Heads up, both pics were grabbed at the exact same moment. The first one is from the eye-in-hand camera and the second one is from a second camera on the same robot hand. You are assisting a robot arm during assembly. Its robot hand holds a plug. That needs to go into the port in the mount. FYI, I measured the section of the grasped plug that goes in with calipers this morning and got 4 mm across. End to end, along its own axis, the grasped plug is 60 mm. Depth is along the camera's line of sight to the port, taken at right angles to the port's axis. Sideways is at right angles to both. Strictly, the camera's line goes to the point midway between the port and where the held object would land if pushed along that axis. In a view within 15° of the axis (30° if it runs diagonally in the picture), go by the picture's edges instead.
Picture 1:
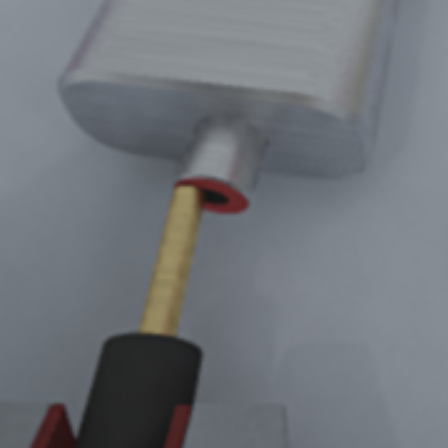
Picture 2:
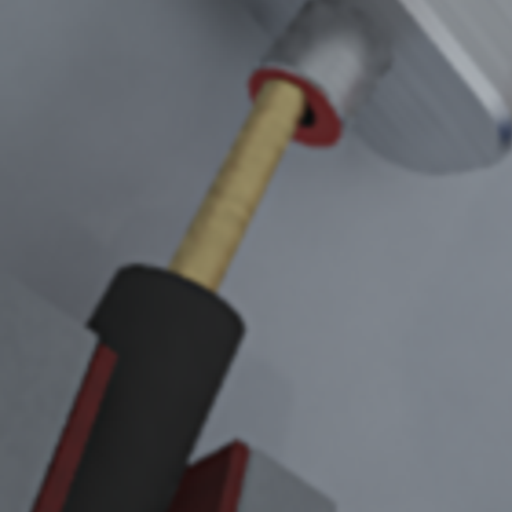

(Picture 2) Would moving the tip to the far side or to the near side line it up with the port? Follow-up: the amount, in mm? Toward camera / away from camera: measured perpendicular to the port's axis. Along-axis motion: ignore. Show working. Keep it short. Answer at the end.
Picture 2: tip at (287, 90), port at (294, 108)
Picture 1: tip at (190, 190), port at (211, 196)
Let g be the gap along the axis, d the offset away from picture 2's camera, and s the offset to the right in picture 2
s ≈ -1.4 mm
In picture 2 it looks -0.9 mm out along the axis: 0.87 g + 0.49 d = -0.9
In picture 1 it looks -2.6 mm across the axis (right is positive): 0.67 d + 0.74 s = -2.6
Solving: g = 0.3 mm, d = -2.3 mm
So: Far side, 2.3 mm
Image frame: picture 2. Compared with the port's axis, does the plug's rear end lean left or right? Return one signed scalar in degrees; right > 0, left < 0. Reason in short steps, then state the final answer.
Tip at (287, 90)
20 mm back along its center line: (165, 333)
If it were straight, that would be at (125, 309)
The difference has a component of 46.4 px right
At about 14.75 px/mm, that's 46.4 / 14.75 = 3.1 mm
Its rear end leans asin(3.1 / 20) = 9° that way, so its tip points left
So: +9
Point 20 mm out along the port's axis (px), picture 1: (150, 377)
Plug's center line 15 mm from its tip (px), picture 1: (160, 319)
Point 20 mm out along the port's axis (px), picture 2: (137, 326)
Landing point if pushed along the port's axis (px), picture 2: (290, 86)
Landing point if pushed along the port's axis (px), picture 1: (191, 187)
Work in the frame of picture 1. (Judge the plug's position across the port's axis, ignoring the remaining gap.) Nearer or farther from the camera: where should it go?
farther
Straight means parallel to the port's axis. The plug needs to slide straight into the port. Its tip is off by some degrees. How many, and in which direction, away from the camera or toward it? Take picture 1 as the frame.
6 degrees, away from the camera.
